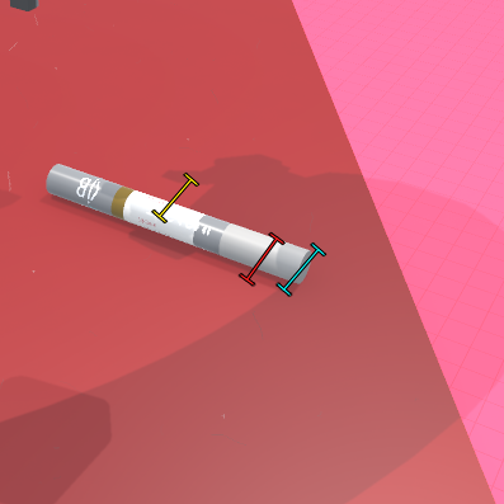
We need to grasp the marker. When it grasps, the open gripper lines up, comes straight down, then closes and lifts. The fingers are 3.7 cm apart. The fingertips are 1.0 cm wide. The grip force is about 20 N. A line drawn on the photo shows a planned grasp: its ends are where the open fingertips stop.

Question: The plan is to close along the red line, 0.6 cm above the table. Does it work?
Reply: Yes
